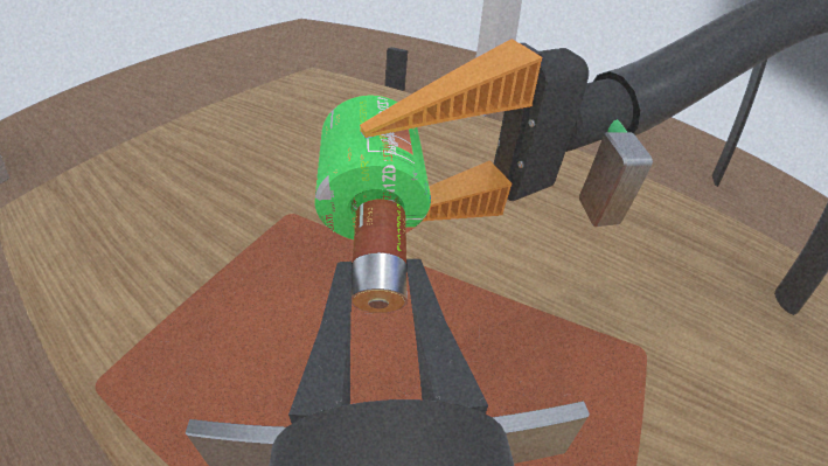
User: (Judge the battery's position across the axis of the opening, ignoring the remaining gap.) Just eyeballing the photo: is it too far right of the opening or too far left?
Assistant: It's too far right.

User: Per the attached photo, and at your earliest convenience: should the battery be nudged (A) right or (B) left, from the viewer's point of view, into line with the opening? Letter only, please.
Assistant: B

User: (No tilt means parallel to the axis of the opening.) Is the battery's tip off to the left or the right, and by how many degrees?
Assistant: The right, 4°

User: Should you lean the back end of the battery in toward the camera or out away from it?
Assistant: toward
